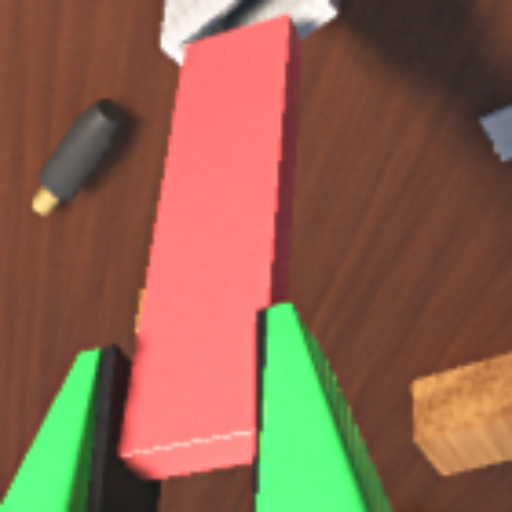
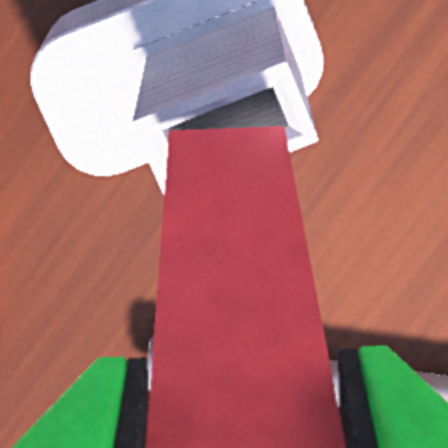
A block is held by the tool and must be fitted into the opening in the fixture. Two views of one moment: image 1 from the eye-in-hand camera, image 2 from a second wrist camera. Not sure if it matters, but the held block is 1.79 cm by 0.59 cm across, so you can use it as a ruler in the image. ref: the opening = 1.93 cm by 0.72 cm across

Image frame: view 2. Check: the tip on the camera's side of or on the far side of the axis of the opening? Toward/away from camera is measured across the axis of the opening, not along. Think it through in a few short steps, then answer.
View 2: tip at (227, 145), opening at (225, 131)
View 1: tip at (243, 44), opening at (247, 30)
Let g be the gap along the axis, d the offset away from view 2's camera, and s the offset to the right in view 2
s ≈ 0.2 mm
In view 2 it looks 2.1 mm out along the axis: 0.35 g + 0.94 d = 2.1
In view 1 it looks 2.2 mm out along the axis: 0.59 g - 0.73 d + 0.35 s = 2.2
Solving: g = 4.4 mm, d = 0.6 mm
Answer: far side

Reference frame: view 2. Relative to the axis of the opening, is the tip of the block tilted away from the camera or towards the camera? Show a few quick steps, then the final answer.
If it were straight, the block would be seen about 21° from end-on
It's seen about 24° from end-on
Its back end leans 24 - 21 = 3° away from the camera, so its tip points towards the camera
Answer: towards

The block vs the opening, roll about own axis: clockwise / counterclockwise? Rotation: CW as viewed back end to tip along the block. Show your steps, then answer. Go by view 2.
Across its tip, its midline runs from (169, 147) to (284, 143)
Matched to the opening, that would run from (173, 166) to (280, 124)
So it's rolled about 21° clockwise
Answer: clockwise

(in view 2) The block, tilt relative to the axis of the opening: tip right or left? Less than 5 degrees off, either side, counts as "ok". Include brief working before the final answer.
Tip at (227, 145)
50 mm back along its center line: (238, 331)
If it were straight, that would be at (231, 313)
The difference has a component of 6.2 px right
At about 9.05 px/mm, that's 6.2 / 9.05 = 0.7 mm
Its back end leans asin(0.7 / 50) = 1° that way, so its tip points left
Answer: ok
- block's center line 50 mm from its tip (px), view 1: (218, 270)
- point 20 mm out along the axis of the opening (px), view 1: (242, 112)
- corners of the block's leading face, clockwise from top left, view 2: (168, 130), (284, 125), (284, 160), (170, 165)
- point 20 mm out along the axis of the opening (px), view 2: (226, 182)
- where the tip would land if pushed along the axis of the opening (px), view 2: (227, 135)
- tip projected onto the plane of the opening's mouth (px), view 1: (245, 27)

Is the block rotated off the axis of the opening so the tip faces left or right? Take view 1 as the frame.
right
